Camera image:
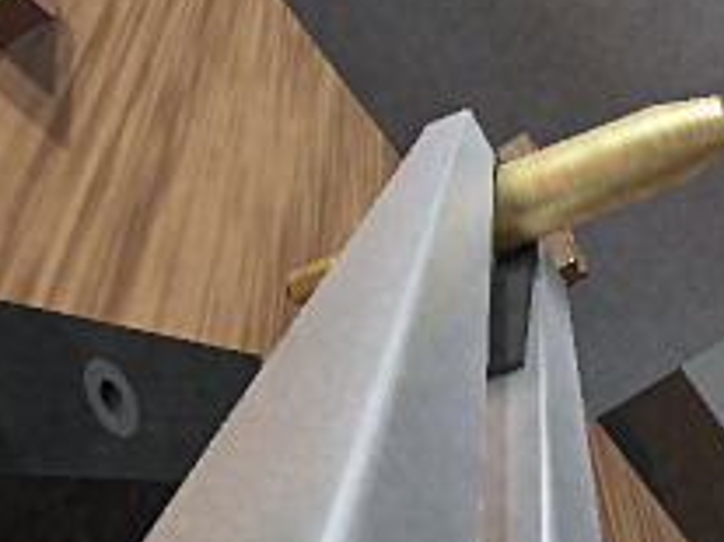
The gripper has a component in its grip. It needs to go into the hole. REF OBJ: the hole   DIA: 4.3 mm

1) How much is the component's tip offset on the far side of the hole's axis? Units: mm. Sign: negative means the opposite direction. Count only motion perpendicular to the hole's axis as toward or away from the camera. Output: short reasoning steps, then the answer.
Leading end at [293, 290], hole at [111, 397]
Gap along the axis ≈ 23.8 mm
Pushed straight in, it lands at [108, 402]
Its miss has a component of 5.5 px nearer to the camera
Scale that way ≈ 4.73 px/mm
Offset = 5.5 / 4.73 = 1.2 mm
=> -1.2
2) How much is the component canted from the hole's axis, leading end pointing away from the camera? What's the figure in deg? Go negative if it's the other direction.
+7
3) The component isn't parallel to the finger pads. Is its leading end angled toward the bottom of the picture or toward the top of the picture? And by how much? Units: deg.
0°
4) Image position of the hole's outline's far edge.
[120, 392]
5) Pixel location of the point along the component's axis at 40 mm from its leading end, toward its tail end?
[625, 161]
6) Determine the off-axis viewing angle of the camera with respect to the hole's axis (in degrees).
63°
